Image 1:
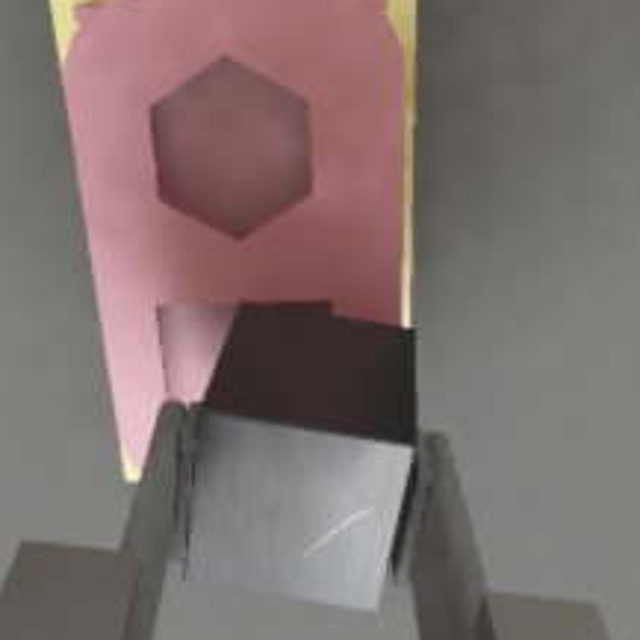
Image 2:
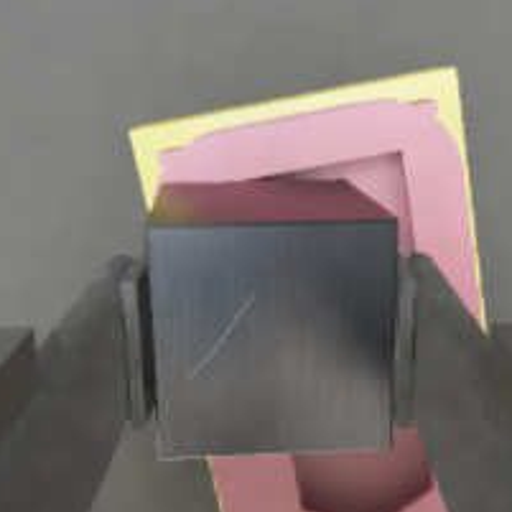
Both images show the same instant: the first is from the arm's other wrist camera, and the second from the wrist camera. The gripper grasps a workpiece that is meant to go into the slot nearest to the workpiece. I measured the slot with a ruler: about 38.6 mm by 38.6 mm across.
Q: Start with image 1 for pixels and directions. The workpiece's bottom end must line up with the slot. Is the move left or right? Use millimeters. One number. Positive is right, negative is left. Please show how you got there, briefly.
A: Leading end at (315, 390), slot at (249, 382)
Gap along the axis ≈ 3.7 mm
Pushed straight in, it lands at (315, 383)
Its miss has a component of 66.0 px right
Scale that way ≈ 4.4 px/mm
Offset = 66.0 / 4.4 = 15.0 mm
Answer: -15.0

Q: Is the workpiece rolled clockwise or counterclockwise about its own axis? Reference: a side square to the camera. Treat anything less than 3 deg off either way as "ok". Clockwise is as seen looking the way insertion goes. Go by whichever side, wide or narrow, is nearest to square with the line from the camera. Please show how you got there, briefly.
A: Across its leading end, its midline runs from (235, 377) to (396, 404)
Square to the camera, that would run from (235, 376) to (396, 405)
So it's rolled about 1° counterclockwise
Answer: ok

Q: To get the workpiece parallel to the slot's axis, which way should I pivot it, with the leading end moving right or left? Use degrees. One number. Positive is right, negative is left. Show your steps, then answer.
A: Leading end at (315, 390)
30 mm back along its center line: (303, 460)
If it were straight, that would be at (317, 458)
The difference has a component of 14.0 px left
At about 5.07 px/mm, that's 14.0 / 5.07 = 2.8 mm
Its back end leans asin(2.8 / 30) = 5° that way, so its leading end points right
Answer: -5

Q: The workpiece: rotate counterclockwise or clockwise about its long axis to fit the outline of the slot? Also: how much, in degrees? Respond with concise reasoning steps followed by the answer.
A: Across its leading end, its midline runs from (235, 377) to (396, 404)
Matched to the slot, that would run from (235, 390) to (398, 391)
So it's rolled about 10° clockwise
Answer: counterclockwise, 10 deg
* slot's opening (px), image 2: (325, 256)
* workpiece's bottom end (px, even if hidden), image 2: (255, 270)
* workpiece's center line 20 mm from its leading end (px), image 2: (261, 294)
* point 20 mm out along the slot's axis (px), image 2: (330, 281)
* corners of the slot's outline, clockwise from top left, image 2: (218, 184), (401, 150), (426, 324), (254, 354)
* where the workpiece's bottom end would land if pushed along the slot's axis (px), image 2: (256, 265)

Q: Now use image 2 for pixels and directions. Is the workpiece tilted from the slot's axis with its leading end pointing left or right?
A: left

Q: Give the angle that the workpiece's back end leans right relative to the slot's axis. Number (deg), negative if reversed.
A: 5
